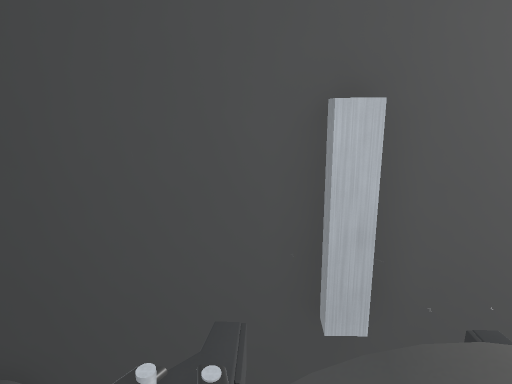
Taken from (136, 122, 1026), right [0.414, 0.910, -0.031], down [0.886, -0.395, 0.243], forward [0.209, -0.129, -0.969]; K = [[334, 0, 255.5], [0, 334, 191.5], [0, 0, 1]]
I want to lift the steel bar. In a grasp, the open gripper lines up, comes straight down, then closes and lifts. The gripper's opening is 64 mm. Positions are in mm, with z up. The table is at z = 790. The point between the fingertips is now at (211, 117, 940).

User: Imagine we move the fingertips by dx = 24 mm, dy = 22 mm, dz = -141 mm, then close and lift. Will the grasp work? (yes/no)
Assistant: yes

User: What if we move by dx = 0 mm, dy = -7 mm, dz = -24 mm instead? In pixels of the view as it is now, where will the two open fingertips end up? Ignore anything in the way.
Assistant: (232, 308) and (404, 313)

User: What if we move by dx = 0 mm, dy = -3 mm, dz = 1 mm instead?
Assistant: (238, 350) and (453, 358)

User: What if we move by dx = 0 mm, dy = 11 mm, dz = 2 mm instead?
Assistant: (281, 336) and (502, 344)

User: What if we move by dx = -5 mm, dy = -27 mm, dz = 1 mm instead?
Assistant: (158, 364) and (368, 371)

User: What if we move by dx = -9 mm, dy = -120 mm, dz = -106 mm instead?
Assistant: (84, 284) and (181, 287)

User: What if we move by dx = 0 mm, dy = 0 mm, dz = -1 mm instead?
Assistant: (247, 343) and (459, 350)

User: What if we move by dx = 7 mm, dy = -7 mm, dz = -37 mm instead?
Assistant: (244, 304) and (399, 309)
